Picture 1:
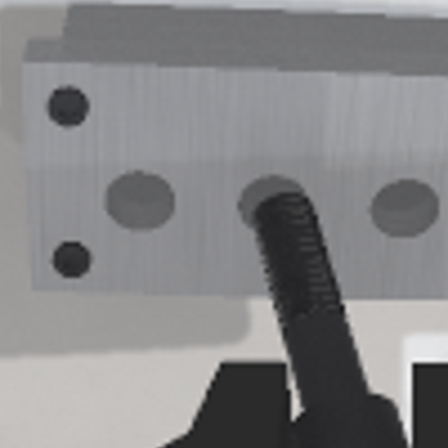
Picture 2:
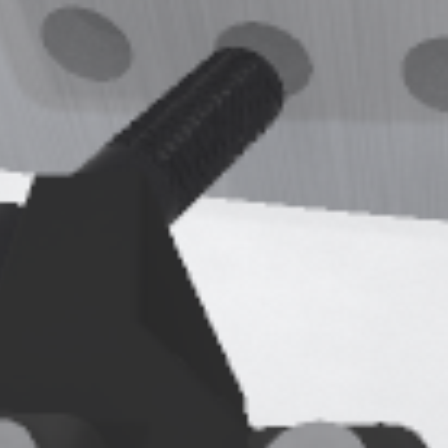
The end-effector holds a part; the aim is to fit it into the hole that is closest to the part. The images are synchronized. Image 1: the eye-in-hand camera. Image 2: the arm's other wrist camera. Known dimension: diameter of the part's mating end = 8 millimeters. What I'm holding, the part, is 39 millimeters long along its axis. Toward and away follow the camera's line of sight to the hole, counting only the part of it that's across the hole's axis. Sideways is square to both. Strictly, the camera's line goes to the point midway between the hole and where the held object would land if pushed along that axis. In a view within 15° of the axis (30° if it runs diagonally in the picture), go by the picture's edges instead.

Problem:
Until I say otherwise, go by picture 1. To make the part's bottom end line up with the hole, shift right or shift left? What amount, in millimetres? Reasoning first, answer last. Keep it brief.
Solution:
Tip at (282, 212), hole at (273, 205)
Gap along the axis ≈ 2.6 mm
Pushed straight in, it lands at (281, 201)
Its miss has a component of 8.5 px right
Scale that way ≈ 8.04 px/mm
Offset = 8.5 / 8.04 = 1.1 mm
=> 1.1 mm left

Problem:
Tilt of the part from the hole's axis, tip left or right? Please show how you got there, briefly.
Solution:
Tip at (282, 212)
30 mm back along its center line: (340, 415)
If it were straight, that would be at (295, 368)
The difference has a component of 42.3 px right
At about 9.37 px/mm, that's 42.3 / 9.37 = 4.5 mm
Its back end leans asin(4.5 / 30) = 9° that way, so its tip points left
=> Left

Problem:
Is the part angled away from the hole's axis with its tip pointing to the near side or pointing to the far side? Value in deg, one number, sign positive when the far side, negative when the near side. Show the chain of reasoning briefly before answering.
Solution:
If it were straight, the part would be seen about 33° from end-on
It's seen about 50° from end-on
Its back end leans 50 - 33 = 17° to the far side, so its tip points to the near side
=> -17
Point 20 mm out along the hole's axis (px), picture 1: (280, 301)
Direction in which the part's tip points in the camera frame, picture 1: [-0.26, -0.70, 0.66]
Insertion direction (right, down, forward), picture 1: [-0.12, -0.49, 0.86]
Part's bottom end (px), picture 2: (244, 86)
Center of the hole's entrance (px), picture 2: (262, 61)
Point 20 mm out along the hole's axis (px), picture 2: (197, 234)
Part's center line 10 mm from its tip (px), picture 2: (187, 139)
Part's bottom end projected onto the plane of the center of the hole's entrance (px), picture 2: (252, 66)

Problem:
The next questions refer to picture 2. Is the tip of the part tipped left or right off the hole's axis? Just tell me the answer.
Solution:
Right
